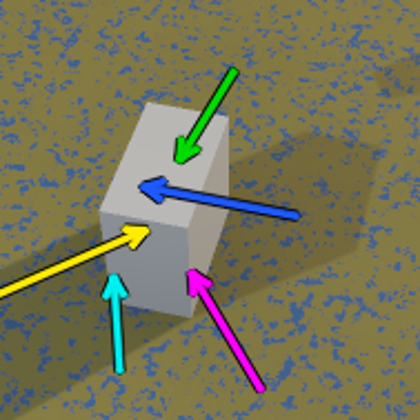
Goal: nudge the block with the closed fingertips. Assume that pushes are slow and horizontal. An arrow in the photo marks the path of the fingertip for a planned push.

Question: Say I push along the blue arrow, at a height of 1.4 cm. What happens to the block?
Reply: It slides, and turns counterclockwise by about 60° (seen from above).
